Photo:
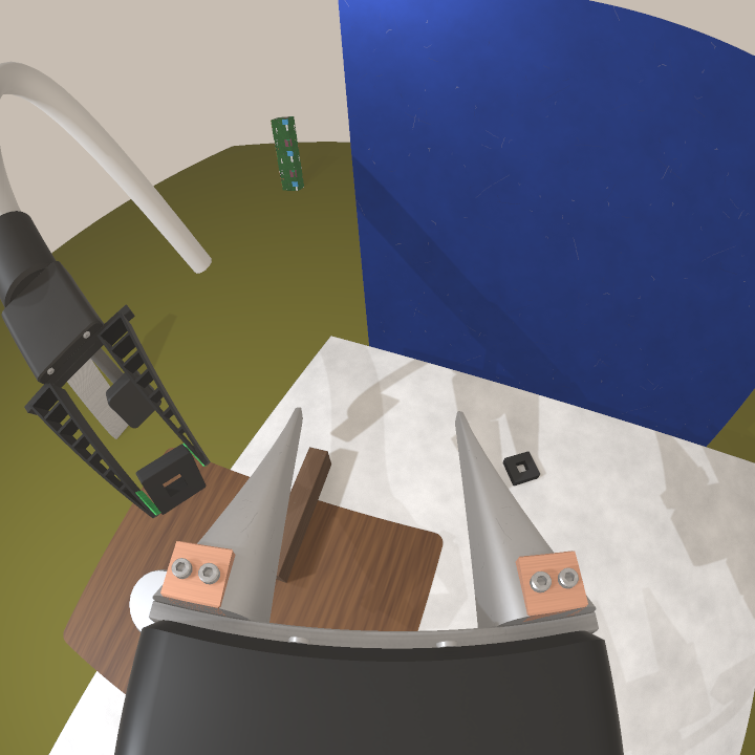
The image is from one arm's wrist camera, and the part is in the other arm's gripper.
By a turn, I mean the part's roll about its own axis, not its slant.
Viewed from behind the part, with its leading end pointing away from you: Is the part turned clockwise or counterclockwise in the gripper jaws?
Counterclockwise
